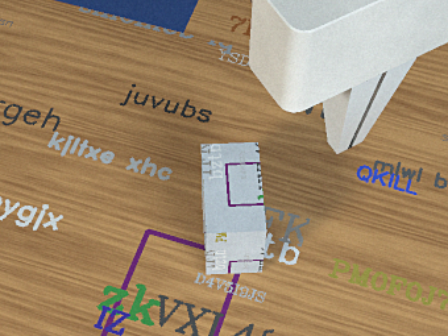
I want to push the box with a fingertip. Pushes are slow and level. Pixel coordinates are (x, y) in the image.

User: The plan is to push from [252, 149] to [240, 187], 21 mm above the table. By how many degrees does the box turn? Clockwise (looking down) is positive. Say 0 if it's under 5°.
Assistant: 0

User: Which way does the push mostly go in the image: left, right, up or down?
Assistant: down
